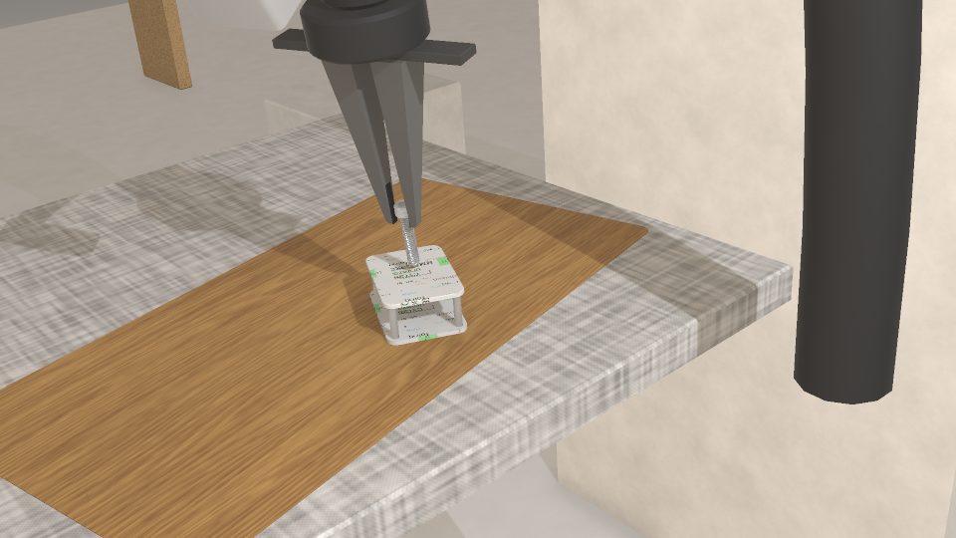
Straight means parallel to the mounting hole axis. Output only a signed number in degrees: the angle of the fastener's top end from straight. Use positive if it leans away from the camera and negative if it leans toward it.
-7
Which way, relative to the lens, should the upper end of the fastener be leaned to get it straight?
Away from the lens
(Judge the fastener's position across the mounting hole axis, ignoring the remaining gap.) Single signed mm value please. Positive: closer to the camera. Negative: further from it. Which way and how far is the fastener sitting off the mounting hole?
10.7
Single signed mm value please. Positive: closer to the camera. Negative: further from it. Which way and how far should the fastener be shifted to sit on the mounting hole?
-10.7
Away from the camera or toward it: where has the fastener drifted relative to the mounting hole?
Toward it
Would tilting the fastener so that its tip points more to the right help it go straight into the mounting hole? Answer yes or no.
no
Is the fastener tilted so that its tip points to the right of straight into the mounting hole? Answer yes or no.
yes
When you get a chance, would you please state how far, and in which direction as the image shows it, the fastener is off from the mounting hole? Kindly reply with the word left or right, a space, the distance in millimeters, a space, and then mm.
right 2.0 mm
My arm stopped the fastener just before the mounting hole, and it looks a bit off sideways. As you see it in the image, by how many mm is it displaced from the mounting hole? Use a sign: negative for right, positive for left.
-2.0 mm
